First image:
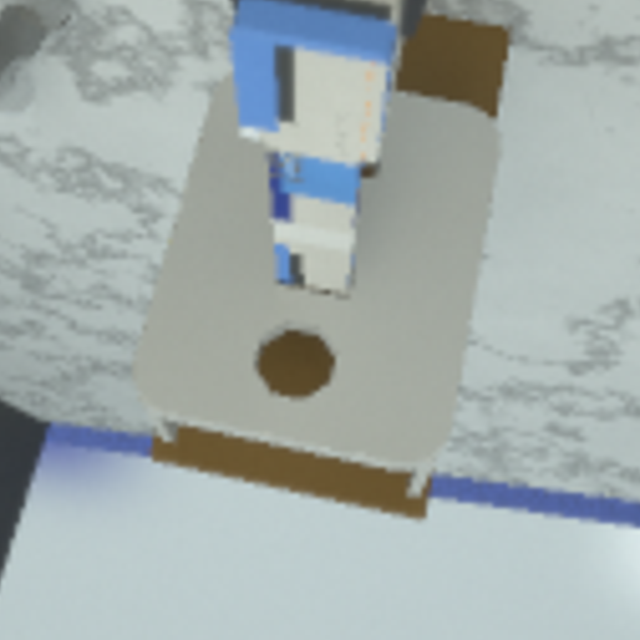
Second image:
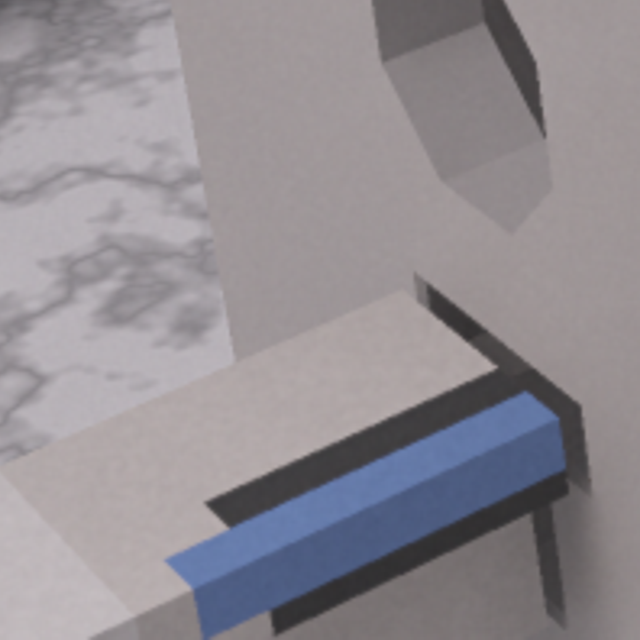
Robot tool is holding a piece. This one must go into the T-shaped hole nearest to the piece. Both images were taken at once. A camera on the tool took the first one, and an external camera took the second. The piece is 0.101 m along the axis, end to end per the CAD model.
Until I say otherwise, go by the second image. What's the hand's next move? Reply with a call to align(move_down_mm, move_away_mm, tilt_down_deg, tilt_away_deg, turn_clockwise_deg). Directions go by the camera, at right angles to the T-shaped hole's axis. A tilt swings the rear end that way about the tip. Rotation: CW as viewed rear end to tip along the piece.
align(0.0, 0.0, 0, -1, 0)
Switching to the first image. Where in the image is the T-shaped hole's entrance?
(319, 256)
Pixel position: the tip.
(320, 254)
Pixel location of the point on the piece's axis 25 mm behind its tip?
(320, 208)
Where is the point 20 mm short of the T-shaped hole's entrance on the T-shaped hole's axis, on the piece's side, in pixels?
(319, 221)
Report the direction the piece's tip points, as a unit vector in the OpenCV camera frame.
[0.00, 0.39, 0.92]
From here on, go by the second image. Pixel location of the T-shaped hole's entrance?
(513, 470)
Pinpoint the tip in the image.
(497, 477)
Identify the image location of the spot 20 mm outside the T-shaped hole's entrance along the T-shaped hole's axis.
(184, 623)
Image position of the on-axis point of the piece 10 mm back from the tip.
(336, 553)
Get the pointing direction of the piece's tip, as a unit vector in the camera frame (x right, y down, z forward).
[0.80, -0.32, 0.50]
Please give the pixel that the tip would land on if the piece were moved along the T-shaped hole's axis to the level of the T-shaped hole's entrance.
(513, 470)
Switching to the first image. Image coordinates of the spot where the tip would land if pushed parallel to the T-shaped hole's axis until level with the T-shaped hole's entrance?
(320, 256)
